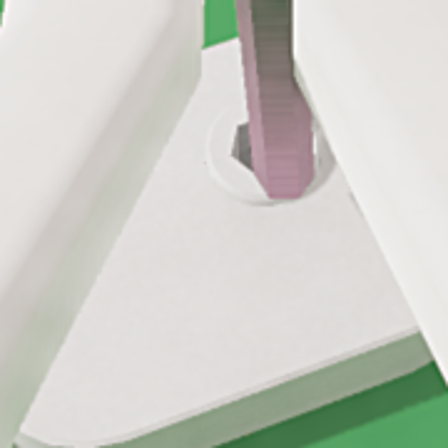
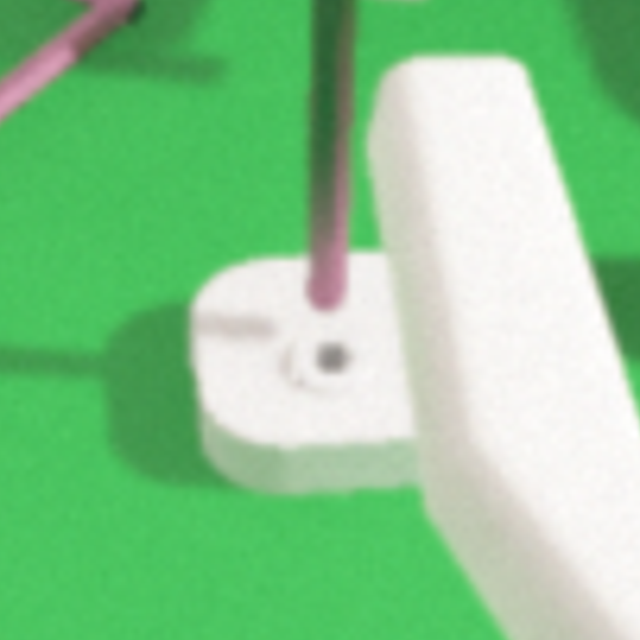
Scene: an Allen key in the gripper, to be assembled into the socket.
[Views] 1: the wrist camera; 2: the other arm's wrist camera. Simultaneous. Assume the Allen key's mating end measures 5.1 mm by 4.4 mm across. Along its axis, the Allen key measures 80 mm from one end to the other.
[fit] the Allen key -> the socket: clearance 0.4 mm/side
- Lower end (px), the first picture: x=284, y=176
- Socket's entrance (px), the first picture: x=262, y=144
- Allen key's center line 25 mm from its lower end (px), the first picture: x=272, y=20
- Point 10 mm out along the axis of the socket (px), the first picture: x=259, y=89
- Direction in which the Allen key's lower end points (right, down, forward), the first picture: [0.02, 0.60, 0.80]
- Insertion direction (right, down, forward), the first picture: [0.00, 0.59, 0.80]
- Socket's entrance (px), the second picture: x=332, y=357
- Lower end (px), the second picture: x=325, y=301
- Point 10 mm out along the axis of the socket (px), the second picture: x=332, y=299
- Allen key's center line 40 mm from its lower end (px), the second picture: x=332, y=45
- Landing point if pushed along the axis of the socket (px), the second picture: x=325, y=325
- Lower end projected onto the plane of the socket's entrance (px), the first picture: x=285, y=198
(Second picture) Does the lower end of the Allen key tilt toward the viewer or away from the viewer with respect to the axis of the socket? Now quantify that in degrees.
Away, 1°
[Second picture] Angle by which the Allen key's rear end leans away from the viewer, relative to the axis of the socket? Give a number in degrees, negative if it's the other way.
-1
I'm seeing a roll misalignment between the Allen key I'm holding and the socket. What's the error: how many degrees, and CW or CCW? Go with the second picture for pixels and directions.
20° CW
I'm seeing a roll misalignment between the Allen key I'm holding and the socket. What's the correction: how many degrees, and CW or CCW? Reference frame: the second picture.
20° CCW
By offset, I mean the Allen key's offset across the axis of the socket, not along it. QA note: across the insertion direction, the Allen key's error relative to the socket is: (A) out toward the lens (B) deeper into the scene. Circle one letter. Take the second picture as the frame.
B
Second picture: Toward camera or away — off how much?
5.3 mm away from the camera.
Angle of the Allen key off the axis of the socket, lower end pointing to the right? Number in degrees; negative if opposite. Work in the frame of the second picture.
-1
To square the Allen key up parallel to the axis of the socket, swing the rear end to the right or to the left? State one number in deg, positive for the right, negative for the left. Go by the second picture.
-1
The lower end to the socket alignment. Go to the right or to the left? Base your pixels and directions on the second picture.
Right
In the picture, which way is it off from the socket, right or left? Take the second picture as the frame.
left
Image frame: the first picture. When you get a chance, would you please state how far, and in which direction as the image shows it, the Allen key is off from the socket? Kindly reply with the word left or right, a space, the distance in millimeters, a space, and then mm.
right 1.7 mm
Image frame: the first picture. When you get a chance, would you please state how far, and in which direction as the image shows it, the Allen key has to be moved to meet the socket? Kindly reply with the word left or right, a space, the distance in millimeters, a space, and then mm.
left 1.7 mm
